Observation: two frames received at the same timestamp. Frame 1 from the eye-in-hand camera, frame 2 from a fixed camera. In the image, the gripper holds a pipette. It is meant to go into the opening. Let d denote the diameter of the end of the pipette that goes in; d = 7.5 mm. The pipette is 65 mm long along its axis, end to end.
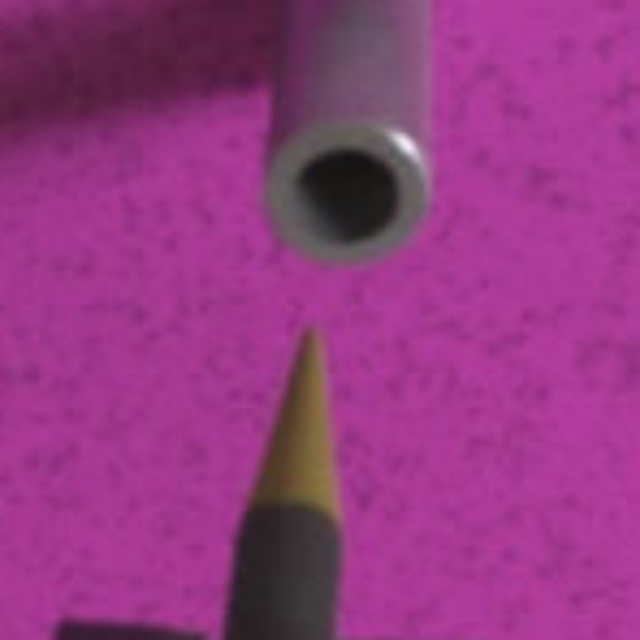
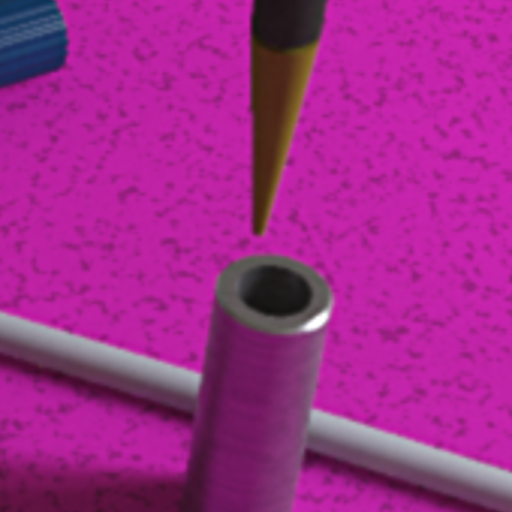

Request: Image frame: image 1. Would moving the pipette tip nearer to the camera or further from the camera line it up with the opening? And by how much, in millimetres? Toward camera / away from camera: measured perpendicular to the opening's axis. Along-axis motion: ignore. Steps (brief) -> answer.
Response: Image 1: tip at [311, 335], opening at [345, 197]
Image 2: tip at [258, 232], opening at [274, 290]
Let g be the gap along the axis, d the offset away from image 1's camera, and s the offset to the right in image 1
s ≈ -2.2 mm
In image 1 it looks 11.0 mm out along the axis: 0.48 g + 0.88 d + 0.01 s = 11.0
In image 2 it looks 6.1 mm out along the axis: 0.75 g - 0.65 d - 0.09 s = 6.1
Solving: g = 12.7 mm, d = 5.6 mm
=> Nearer, 5.6 mm
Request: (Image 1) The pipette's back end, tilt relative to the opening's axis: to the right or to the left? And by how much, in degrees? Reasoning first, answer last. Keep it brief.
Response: Tip at [311, 335]
30 mm back along its center line: [287, 557]
If it were straight, that would be at [297, 557]
The difference has a component of 10.4 px to the left
At about 14.14 px/mm, that's 10.4 / 14.14 = 0.7 mm
Its back end leans asin(0.7 / 30) = 1° that way, so its tip points to the right
=> Left, 1°
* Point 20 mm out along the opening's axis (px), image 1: [339, 325]
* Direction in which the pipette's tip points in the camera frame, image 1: [0.17, -0.64, 0.75]
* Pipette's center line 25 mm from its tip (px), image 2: [282, 52]
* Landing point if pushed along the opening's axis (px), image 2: [244, 316]
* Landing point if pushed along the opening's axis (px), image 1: [316, 255]
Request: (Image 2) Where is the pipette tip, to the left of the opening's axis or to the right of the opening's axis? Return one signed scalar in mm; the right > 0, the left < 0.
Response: -2.9
